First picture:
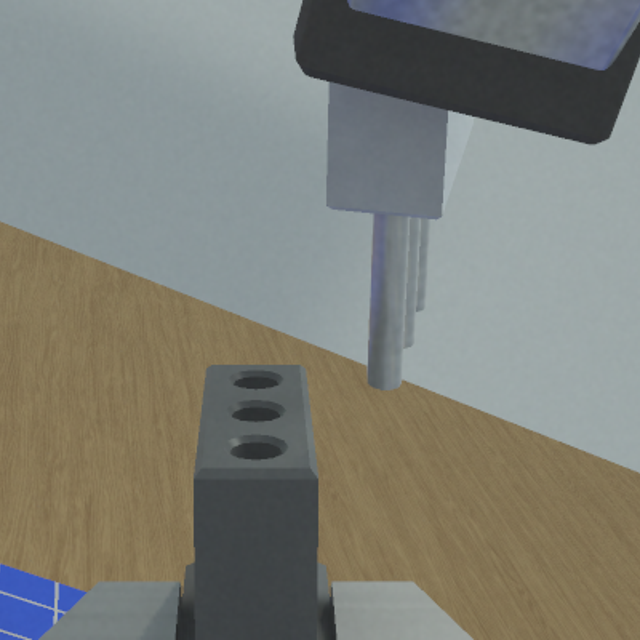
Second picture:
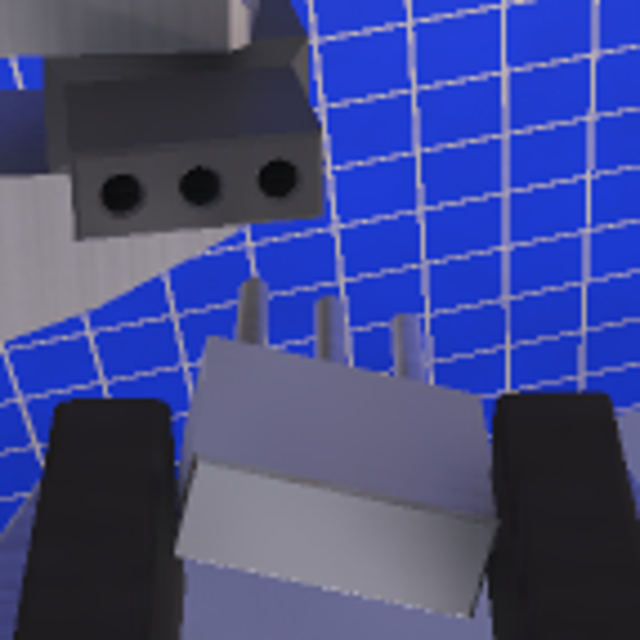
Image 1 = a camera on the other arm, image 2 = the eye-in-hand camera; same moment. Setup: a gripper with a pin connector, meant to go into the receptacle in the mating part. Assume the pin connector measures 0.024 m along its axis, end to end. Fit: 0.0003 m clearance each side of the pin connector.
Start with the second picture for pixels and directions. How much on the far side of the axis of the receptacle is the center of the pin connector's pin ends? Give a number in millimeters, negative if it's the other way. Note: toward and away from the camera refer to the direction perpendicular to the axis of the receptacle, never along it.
10.5

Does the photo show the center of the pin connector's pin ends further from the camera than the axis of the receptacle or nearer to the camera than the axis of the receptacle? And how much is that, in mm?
further, 10.5 mm

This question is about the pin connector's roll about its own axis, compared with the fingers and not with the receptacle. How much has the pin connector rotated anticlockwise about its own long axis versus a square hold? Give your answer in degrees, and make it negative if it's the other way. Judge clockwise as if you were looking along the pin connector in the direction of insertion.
-15

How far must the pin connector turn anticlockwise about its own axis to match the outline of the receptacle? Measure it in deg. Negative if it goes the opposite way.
15

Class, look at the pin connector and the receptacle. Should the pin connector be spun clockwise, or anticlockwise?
anticlockwise

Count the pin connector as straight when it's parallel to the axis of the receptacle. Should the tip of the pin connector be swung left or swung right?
It should be swung left.

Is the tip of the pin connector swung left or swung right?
It's swung right.

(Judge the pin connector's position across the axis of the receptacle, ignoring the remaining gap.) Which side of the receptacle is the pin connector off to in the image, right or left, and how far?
Right, 5.6 mm
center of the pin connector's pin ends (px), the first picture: x=397, y=341
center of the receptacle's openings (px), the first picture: x=255, y=410
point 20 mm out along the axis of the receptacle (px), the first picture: x=255, y=47
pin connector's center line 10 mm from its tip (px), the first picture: x=405, y=189
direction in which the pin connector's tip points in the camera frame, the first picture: [0.00, 0.93, 0.37]
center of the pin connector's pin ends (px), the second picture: x=330, y=308
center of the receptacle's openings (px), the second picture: x=200, y=188
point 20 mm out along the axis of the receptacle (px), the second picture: x=241, y=348
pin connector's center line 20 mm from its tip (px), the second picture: x=333, y=497
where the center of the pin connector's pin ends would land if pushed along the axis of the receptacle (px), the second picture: x=326, y=298
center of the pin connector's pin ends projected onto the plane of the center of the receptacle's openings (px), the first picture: x=397, y=362

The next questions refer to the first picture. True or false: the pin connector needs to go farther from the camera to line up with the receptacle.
False

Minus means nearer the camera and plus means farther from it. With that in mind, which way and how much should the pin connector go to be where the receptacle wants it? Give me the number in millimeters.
-8.6 mm
